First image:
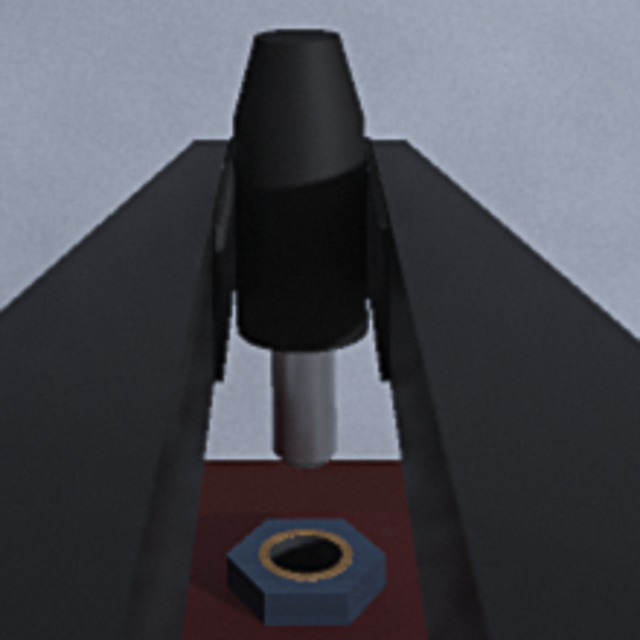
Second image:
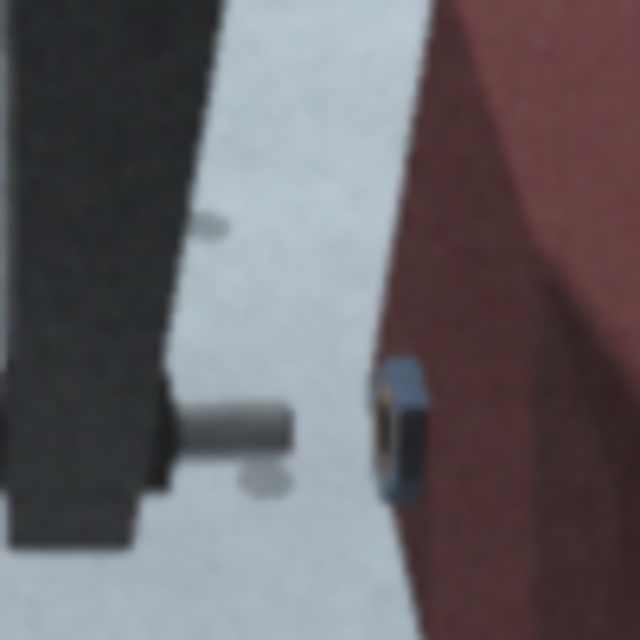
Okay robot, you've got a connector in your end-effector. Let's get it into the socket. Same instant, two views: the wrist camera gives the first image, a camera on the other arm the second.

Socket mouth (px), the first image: [305, 554]
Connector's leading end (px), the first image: [305, 457]
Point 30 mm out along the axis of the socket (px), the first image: [301, 199]
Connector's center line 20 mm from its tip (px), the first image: [300, 221]
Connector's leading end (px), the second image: [292, 432]
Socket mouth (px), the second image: [384, 432]
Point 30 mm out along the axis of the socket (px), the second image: [46, 432]
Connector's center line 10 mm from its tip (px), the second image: [179, 432]
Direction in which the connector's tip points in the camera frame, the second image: [1.00, -0.01, 0.02]
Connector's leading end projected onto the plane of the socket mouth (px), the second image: [383, 432]
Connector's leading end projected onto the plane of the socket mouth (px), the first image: [306, 554]
